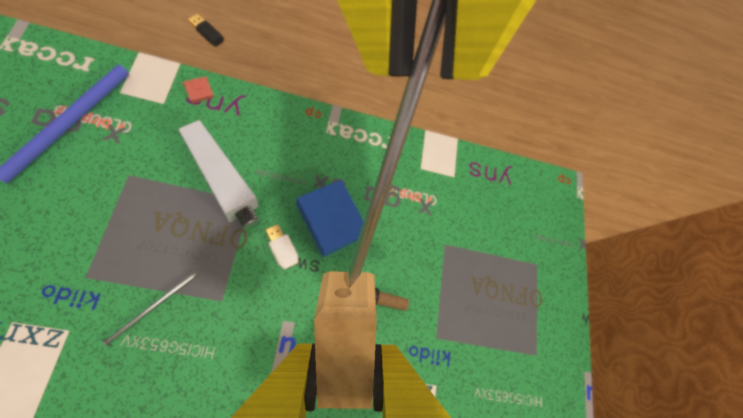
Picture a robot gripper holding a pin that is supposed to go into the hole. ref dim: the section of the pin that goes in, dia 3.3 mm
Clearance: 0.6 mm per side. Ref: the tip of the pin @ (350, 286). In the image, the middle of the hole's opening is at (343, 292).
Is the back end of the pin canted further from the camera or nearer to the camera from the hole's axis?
nearer
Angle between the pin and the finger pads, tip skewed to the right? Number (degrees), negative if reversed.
-16
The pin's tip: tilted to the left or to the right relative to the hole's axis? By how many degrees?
13 degrees left
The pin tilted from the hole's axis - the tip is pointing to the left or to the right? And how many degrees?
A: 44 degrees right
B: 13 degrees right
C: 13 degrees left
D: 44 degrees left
C
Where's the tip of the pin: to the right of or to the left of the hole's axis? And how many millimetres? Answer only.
1.8 mm right
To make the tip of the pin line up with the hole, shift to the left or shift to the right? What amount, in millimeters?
1.8 mm left
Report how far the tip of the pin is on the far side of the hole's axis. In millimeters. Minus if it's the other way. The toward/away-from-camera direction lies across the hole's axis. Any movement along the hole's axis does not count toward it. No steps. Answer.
-1.2
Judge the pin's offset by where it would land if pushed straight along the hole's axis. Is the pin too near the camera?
Yes
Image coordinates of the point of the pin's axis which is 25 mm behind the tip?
(376, 205)
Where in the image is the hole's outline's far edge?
(343, 287)
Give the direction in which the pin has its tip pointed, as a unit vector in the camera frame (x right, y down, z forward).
[-0.26, 0.84, 0.48]
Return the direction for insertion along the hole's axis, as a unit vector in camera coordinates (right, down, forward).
[-0.03, 0.93, 0.37]
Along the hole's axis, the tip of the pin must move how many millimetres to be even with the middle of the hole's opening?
2.8 mm
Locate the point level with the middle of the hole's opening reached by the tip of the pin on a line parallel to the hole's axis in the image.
(350, 295)
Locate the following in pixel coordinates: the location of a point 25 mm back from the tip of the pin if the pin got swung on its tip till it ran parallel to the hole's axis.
(351, 195)
